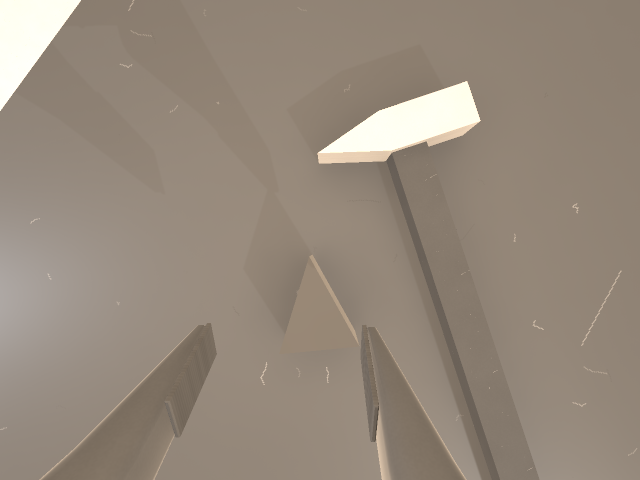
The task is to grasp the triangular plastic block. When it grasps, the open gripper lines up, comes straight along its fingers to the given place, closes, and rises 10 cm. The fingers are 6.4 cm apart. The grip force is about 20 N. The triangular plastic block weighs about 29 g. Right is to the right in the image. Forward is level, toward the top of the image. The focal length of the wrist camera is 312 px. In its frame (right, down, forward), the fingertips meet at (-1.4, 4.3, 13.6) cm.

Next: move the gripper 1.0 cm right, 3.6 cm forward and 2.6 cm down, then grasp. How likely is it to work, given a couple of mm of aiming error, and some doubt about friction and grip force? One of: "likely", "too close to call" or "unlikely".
too close to call

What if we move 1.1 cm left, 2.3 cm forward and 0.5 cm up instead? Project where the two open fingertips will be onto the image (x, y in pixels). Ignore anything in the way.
(185, 287) and (336, 289)

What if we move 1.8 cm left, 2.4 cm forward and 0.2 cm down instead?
(176, 282) and (319, 283)

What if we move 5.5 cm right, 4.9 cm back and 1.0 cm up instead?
(341, 470) and (503, 474)

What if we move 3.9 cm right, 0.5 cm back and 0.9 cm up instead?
(301, 359) and (462, 362)
